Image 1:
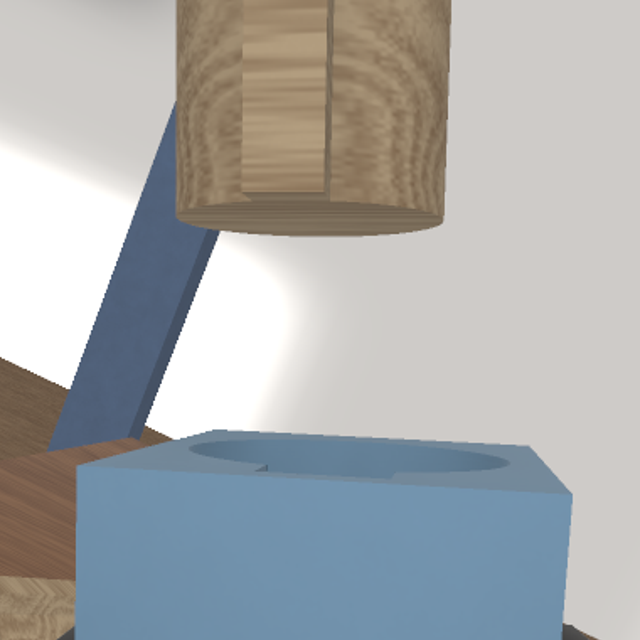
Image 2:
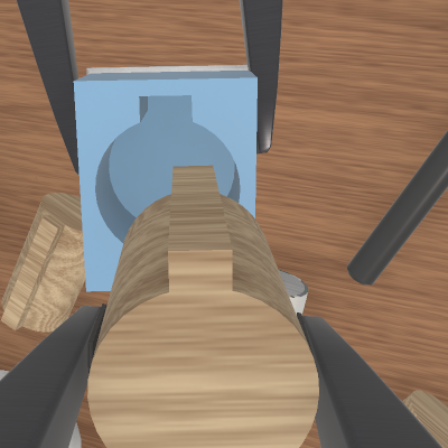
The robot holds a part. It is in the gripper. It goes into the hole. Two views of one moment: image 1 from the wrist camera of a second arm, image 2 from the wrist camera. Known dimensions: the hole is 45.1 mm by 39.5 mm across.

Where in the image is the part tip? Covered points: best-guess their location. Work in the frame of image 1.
[309, 220]

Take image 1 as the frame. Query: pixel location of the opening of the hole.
[348, 453]

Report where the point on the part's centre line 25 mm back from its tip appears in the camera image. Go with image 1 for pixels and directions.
[313, 19]

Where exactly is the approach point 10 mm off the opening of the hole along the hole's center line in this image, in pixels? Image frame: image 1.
[352, 372]

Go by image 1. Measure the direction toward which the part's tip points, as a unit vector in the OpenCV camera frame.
[-0.02, 0.99, 0.14]

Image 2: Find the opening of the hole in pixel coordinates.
[167, 190]

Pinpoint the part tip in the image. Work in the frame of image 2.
[195, 262]

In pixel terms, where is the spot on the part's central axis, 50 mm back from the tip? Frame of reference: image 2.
[200, 361]

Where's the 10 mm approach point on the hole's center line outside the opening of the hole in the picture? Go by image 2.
[165, 199]

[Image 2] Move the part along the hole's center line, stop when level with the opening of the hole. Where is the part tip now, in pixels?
[195, 226]

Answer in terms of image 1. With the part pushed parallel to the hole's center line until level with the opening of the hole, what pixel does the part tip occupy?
[300, 444]

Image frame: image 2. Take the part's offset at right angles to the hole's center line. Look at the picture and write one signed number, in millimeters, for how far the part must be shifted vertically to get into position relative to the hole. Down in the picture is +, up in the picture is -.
-10.3 mm

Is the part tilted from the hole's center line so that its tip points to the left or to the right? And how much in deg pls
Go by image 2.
left, 1°

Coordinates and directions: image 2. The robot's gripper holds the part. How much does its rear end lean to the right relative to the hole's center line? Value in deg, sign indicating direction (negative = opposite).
1

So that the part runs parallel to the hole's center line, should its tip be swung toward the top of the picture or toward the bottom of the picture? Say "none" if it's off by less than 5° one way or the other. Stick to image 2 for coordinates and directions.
none
